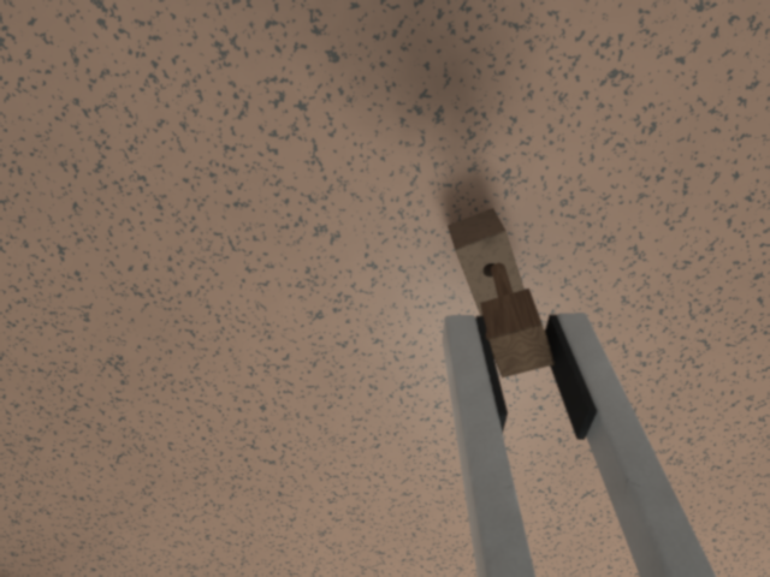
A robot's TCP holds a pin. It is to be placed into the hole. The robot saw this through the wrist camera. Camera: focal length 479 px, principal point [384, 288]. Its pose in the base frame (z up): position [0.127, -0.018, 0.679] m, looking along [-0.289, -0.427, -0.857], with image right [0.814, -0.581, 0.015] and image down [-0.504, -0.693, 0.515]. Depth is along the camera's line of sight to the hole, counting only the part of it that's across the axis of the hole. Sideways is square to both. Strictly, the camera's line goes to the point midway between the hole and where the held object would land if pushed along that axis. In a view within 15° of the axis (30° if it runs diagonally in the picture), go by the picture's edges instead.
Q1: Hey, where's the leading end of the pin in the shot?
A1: [498, 269]
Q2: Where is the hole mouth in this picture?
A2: [490, 270]
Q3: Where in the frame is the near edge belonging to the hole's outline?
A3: [488, 263]
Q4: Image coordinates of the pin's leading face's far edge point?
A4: [500, 274]
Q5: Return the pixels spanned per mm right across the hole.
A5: 2.4
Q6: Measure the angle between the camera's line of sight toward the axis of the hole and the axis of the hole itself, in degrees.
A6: 32°
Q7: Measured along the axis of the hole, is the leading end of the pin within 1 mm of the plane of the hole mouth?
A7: No
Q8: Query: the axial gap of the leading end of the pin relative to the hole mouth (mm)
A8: 10.8 mm
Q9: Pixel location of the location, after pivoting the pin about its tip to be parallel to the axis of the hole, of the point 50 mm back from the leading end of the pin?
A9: [533, 346]
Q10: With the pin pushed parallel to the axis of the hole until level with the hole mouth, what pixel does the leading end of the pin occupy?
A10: [492, 256]
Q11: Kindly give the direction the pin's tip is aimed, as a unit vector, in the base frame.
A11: [0.07, -0.05, -1.00]
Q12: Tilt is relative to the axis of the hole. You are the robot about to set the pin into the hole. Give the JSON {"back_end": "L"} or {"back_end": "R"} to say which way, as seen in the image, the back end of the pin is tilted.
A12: {"back_end": "L"}
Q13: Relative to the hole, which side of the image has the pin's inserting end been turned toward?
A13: Right
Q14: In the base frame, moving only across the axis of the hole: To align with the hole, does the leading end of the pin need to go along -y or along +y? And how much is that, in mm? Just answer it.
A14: -y, 5.1 mm
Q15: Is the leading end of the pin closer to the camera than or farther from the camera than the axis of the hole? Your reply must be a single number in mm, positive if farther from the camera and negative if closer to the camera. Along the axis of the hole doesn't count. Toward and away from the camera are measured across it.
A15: -5.6
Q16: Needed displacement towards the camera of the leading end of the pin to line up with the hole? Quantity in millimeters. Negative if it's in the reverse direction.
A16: -5.6
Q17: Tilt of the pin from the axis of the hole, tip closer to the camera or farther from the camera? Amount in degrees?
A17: Farther, 2°
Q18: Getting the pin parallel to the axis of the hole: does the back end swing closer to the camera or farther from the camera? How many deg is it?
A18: Farther, 2°
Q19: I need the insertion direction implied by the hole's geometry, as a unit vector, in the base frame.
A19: [0.00, 0.00, -1.00]
